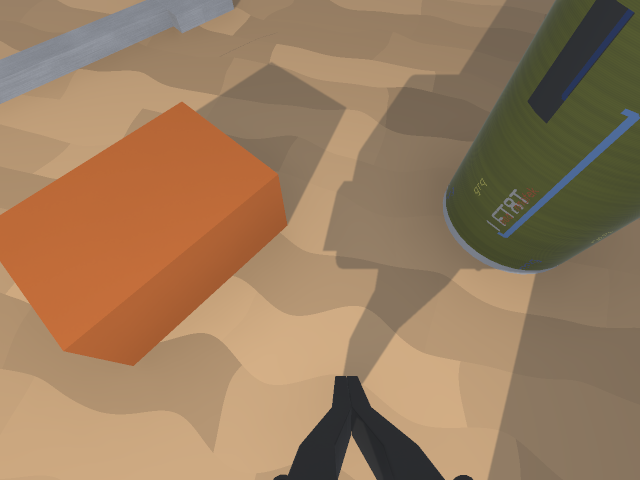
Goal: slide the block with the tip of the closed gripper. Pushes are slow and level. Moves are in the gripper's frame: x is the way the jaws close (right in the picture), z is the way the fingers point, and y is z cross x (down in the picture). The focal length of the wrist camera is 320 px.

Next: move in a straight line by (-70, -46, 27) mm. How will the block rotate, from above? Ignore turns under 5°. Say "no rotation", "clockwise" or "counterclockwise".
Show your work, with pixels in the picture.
The push goes from (346, 388) to (190, 259).
In the picture, it goes mostly left.
The center of mass is at (158, 227). Projected to the push's height, it's at (172, 241).
The push's line passes through the center of mass.
Pushing left, through the center of mass, slides it with almost no turn.
Answer: no rotation
